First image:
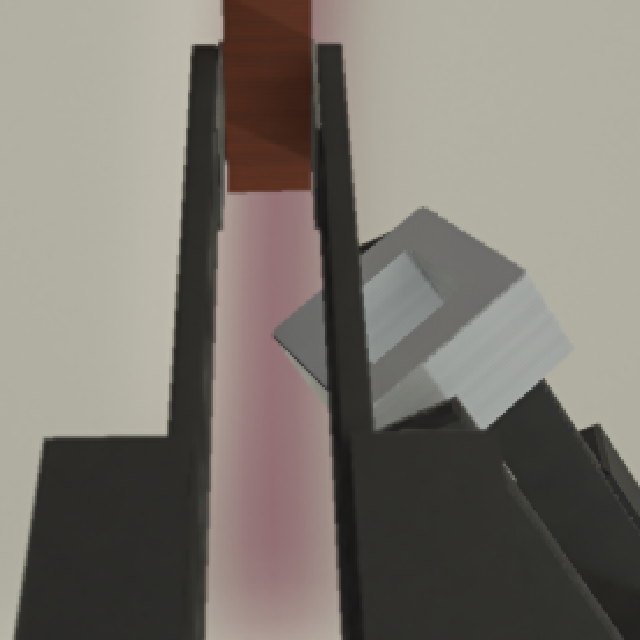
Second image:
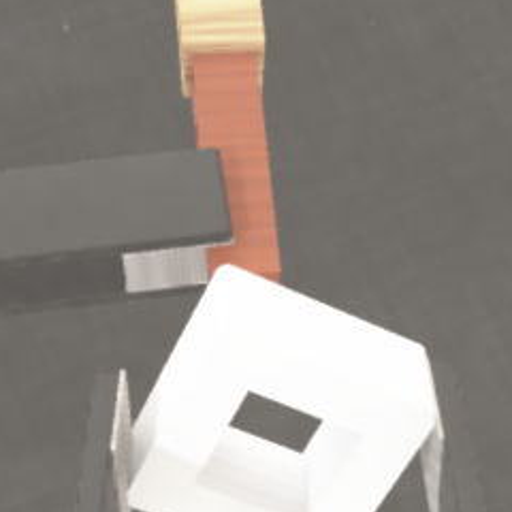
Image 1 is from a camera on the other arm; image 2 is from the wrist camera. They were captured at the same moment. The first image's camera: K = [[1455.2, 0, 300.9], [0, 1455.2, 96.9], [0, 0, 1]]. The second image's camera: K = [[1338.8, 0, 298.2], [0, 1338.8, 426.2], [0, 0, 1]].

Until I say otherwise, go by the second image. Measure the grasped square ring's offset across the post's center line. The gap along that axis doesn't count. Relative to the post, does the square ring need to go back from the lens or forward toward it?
Back from the lens, 18.1 mm.

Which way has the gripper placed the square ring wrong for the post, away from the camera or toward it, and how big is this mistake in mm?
Toward the camera, 18.1 mm.

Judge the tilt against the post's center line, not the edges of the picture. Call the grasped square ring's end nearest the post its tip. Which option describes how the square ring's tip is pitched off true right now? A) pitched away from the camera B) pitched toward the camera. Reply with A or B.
A

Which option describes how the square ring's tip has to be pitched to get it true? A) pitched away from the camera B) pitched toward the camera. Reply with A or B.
B

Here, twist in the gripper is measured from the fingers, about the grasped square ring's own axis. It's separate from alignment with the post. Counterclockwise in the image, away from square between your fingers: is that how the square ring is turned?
No

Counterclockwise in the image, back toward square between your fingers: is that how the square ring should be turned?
Yes

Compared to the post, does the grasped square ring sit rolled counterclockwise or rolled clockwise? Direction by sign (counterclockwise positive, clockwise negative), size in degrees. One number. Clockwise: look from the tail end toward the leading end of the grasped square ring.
-25

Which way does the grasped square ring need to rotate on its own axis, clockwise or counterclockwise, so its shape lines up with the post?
Counterclockwise

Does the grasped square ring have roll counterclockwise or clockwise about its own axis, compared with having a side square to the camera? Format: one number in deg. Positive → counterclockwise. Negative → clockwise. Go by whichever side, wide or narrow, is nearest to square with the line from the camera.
-28

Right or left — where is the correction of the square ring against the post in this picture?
Left

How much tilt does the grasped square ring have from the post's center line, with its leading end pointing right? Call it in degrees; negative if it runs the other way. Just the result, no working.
+3
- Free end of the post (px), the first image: [267, 167]
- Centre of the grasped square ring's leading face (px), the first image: [392, 303]
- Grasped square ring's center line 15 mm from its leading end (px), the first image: [439, 371]
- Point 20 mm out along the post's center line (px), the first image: [269, 279]
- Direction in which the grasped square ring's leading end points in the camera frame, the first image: [-0.51, -0.75, -0.42]
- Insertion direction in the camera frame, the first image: [0.00, -0.84, -0.55]
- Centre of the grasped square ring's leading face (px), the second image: [276, 391]
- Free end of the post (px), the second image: [244, 290]
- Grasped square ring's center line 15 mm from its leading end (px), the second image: [278, 455]
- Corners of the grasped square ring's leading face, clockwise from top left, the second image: [222, 261], [428, 347], [323, 505], [129, 433]
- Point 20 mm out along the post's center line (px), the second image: [255, 401]
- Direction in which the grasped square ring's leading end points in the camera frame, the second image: [-0.03, -0.60, 0.80]
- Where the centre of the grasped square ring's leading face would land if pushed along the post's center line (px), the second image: [259, 231]
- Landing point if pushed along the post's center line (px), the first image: [399, 156]

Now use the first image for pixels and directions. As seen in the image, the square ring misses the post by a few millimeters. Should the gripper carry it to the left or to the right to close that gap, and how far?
To the left, 18.1 mm

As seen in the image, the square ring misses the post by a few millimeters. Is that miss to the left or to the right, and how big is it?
To the right, 18.1 mm
